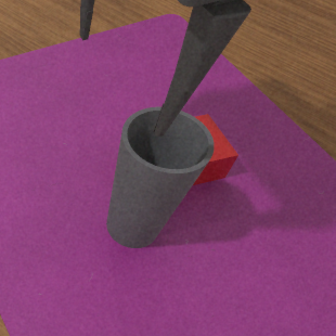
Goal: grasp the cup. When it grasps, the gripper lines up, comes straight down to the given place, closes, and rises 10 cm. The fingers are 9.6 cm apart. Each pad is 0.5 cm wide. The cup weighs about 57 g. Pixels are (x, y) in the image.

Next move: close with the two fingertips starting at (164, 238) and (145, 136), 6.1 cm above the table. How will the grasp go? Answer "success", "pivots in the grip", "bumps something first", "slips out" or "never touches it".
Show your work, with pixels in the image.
Way in: clear.
The fingers overlap it by 4.8 cm from their tips.
Width at the pads: 5.5 cm
Once gripped, the pads press on it head-on.
Weight: about 57 g
Center of mass: (147, 188), 0.4 cm horizontally from the middle of where it's gripped
The pads can hold that.
Answer: success
